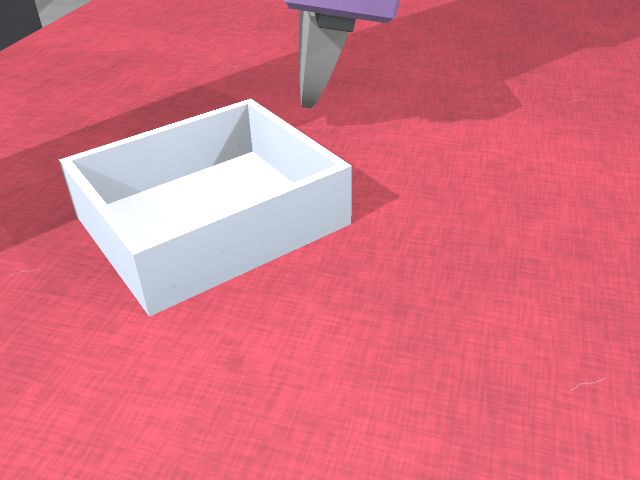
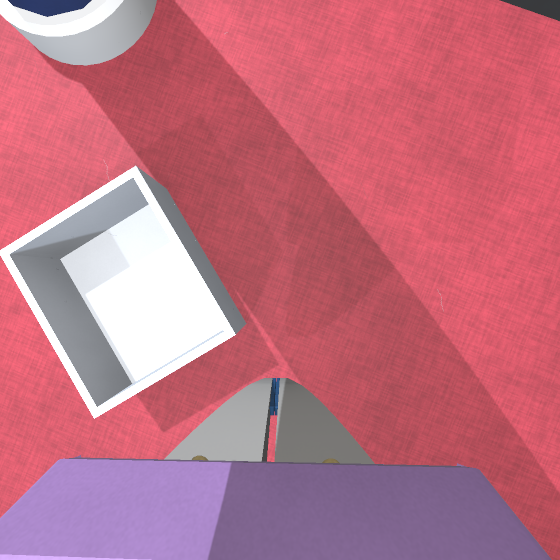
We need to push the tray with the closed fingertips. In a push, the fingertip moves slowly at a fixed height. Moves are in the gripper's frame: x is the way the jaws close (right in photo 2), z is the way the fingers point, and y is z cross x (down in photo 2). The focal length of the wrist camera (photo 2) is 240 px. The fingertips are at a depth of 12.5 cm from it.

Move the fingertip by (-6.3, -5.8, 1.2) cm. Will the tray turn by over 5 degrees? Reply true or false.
true

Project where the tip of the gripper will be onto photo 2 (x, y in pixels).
(157, 267)
